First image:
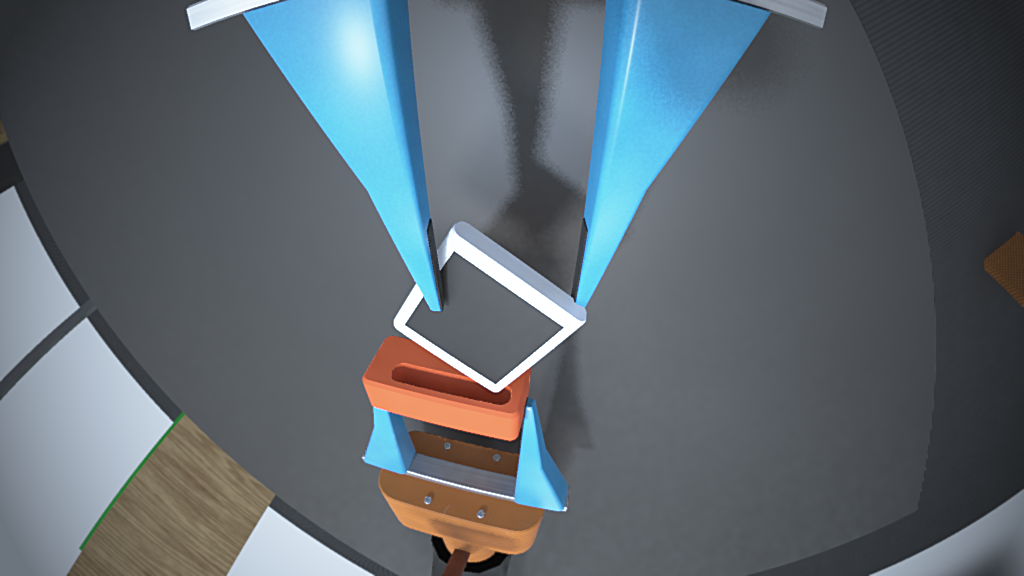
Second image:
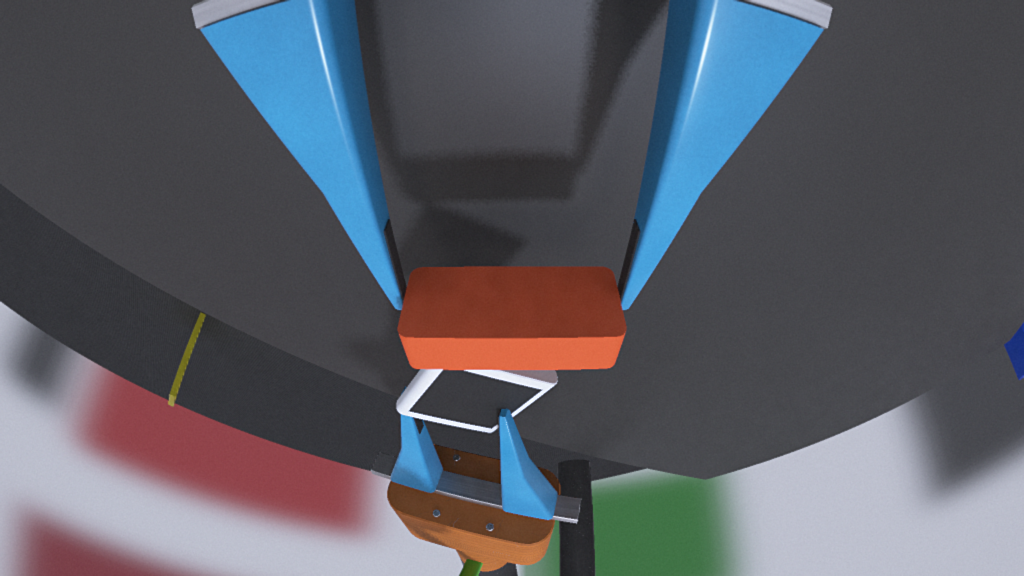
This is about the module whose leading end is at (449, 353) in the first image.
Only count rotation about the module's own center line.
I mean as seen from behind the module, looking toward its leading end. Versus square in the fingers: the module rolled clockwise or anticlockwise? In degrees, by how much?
18.9° clockwise

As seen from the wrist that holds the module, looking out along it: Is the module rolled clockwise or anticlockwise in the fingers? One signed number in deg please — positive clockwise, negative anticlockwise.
18.9
